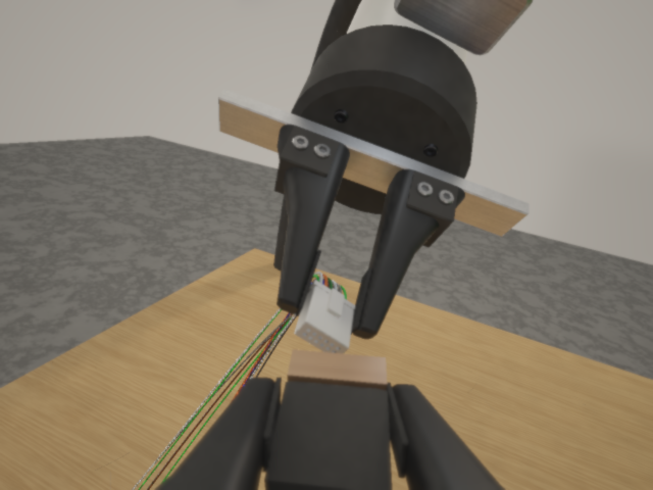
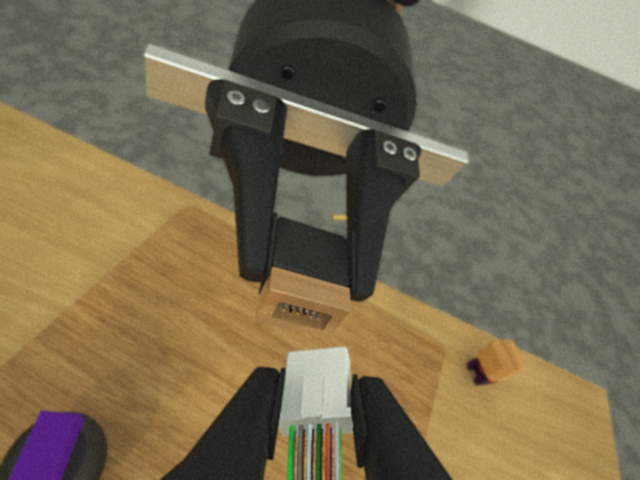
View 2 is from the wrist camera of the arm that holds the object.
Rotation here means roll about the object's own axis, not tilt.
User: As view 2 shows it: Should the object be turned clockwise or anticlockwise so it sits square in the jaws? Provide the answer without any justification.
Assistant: clockwise

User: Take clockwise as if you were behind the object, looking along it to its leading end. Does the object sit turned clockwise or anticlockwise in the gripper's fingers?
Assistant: anticlockwise

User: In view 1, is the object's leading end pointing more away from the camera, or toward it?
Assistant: toward

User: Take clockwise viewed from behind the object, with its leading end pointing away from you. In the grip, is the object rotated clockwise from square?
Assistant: no

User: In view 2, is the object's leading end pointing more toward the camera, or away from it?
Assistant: away

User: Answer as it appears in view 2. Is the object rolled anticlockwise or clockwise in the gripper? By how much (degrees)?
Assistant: 17° anticlockwise
